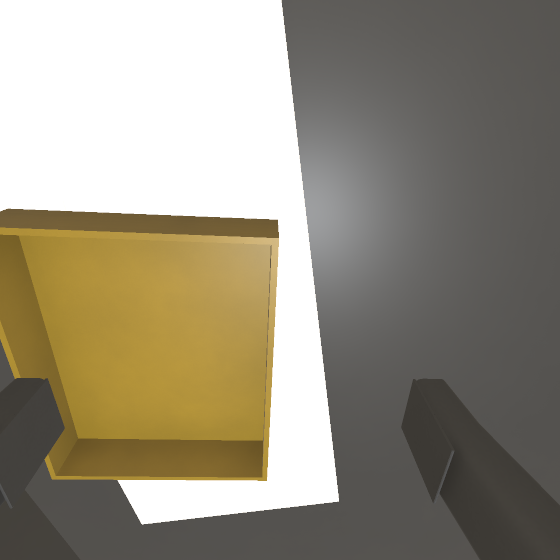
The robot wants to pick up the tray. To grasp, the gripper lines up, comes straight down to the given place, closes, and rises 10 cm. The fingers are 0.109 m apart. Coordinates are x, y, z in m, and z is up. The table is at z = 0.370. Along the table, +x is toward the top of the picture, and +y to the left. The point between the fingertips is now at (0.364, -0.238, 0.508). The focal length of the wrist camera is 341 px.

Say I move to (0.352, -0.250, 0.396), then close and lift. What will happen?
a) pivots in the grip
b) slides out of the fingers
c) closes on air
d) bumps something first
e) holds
e

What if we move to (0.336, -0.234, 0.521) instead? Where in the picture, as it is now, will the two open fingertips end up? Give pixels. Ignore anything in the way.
(48, 503) and (397, 499)

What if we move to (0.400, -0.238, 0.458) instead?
(103, 240) and (376, 244)

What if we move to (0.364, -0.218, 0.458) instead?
(75, 317) and (322, 319)

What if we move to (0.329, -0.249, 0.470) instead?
(151, 398) and (389, 398)
